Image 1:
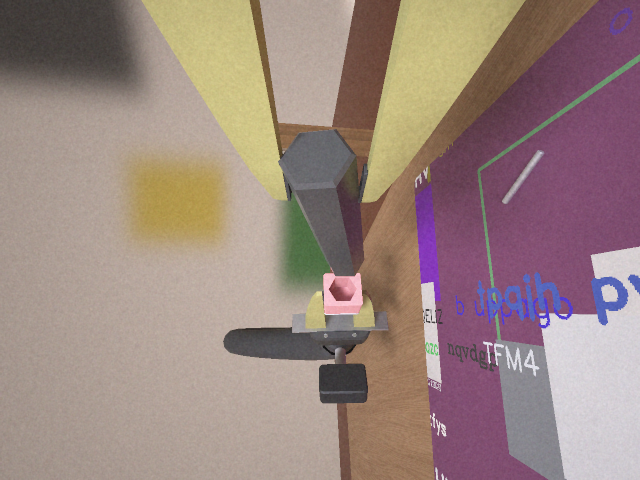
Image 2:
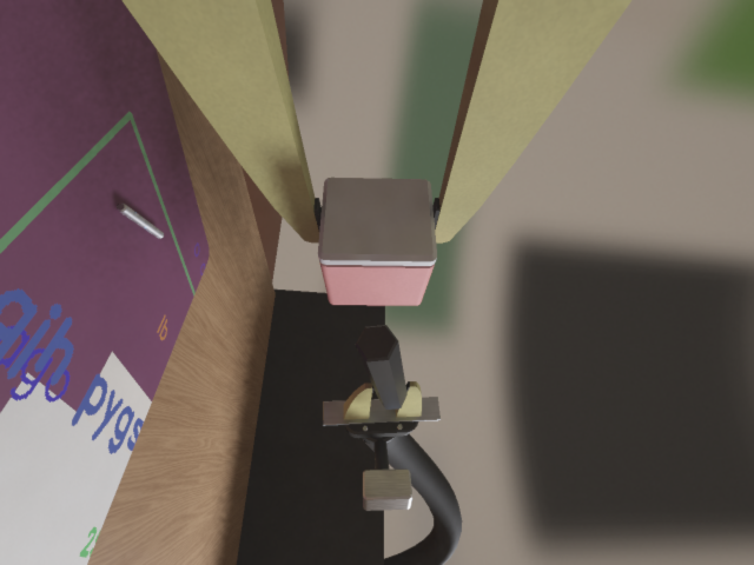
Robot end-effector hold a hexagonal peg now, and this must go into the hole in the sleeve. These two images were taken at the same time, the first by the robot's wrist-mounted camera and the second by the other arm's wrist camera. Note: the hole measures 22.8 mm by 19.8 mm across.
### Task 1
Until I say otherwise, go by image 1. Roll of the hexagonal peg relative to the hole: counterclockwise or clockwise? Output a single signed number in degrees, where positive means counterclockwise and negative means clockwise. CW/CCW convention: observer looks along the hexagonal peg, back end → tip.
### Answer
-3

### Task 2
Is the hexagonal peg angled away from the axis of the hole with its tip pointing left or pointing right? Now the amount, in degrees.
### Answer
7° right

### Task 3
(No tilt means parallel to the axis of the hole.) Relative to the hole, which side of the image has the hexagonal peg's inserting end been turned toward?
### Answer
Right

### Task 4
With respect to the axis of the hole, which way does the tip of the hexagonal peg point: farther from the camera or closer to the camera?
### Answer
Farther

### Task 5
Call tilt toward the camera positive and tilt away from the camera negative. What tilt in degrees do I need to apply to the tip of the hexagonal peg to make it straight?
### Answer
+8°

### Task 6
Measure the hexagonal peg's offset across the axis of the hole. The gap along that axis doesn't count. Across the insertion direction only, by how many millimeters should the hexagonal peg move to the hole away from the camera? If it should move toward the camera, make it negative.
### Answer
+6 mm

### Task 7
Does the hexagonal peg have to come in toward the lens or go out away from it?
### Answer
out

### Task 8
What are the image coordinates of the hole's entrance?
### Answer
[342, 289]

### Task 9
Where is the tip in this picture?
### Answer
[345, 260]

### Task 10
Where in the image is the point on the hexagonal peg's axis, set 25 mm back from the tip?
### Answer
[341, 247]

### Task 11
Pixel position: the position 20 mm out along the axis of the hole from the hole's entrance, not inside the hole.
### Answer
[344, 280]

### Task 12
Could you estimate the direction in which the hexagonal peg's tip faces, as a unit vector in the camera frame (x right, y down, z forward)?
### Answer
[0.16, 0.35, 0.92]

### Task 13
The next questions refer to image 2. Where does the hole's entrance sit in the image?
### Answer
[375, 268]

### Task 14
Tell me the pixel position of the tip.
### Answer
[376, 342]

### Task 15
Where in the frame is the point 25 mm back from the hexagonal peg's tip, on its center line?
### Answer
[381, 359]

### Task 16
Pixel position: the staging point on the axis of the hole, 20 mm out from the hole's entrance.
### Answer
[373, 292]

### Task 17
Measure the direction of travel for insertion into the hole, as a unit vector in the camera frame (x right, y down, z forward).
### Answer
[0.03, -0.45, -0.89]

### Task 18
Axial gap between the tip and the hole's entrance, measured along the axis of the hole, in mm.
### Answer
69 mm

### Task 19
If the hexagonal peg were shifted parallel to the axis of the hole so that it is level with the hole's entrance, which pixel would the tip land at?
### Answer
[382, 281]

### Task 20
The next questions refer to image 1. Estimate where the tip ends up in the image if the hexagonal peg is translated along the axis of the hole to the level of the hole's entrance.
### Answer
[340, 295]

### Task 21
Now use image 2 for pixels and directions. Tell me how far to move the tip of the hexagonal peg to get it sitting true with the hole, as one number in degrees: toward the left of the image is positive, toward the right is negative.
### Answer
-9°

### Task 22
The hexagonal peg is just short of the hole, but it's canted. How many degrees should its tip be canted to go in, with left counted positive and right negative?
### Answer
-9°
